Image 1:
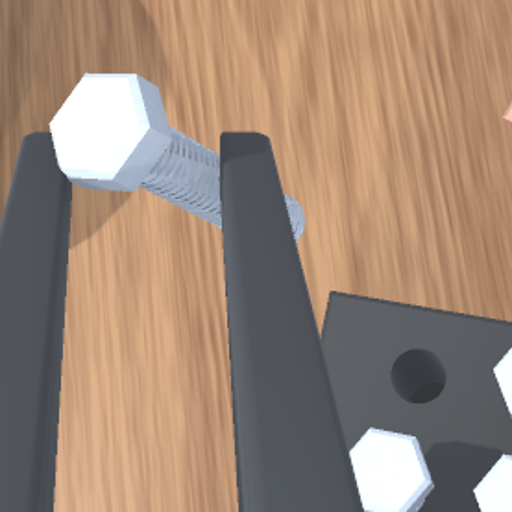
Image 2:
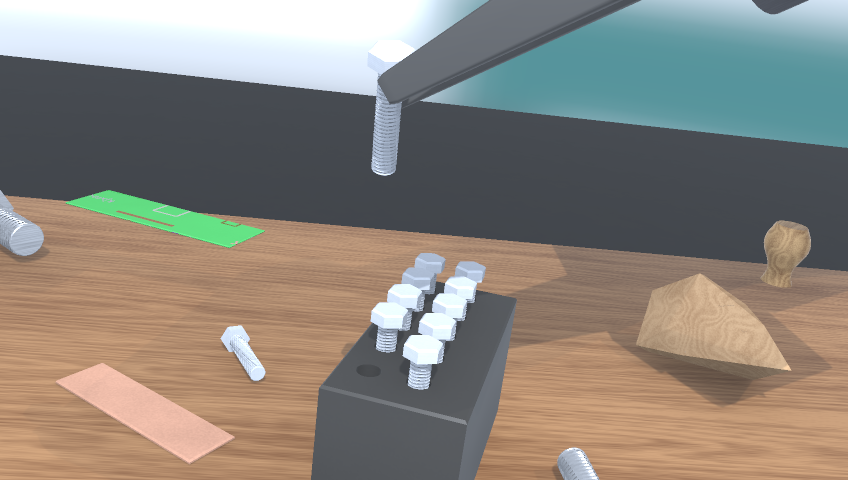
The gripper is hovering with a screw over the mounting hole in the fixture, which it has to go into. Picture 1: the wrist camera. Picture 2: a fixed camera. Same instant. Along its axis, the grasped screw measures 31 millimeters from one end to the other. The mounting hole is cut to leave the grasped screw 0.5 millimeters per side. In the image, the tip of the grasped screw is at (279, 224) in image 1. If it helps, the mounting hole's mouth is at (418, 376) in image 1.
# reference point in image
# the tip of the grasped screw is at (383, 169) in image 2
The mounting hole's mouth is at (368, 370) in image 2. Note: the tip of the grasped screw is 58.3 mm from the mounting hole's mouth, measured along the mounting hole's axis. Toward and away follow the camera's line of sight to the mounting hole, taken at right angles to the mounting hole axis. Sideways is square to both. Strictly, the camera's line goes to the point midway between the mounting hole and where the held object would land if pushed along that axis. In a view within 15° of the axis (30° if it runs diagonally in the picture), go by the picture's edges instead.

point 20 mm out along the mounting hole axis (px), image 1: (398, 335)
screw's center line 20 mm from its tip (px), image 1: (166, 162)
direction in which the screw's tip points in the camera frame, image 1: [0.56, 0.38, 0.74]
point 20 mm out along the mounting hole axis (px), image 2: (376, 303)
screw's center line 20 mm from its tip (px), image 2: (389, 94)
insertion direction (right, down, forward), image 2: [-0.12, 0.94, 0.32]
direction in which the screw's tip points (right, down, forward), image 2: [-0.10, 0.78, 0.62]
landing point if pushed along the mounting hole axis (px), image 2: (360, 382)
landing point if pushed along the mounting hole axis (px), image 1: (364, 366)
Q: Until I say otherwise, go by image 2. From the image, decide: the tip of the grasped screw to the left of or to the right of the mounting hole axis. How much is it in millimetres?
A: left, 1.8 mm
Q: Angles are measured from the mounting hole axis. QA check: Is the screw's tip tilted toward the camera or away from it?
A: The tip is tilted 19.4° away from the camera.
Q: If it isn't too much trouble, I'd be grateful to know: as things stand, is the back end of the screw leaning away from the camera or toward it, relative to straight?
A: Toward
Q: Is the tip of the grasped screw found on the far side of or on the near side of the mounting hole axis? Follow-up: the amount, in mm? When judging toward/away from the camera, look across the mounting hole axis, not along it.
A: near side, 6.7 mm
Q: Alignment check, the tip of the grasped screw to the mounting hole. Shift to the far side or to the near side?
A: far side
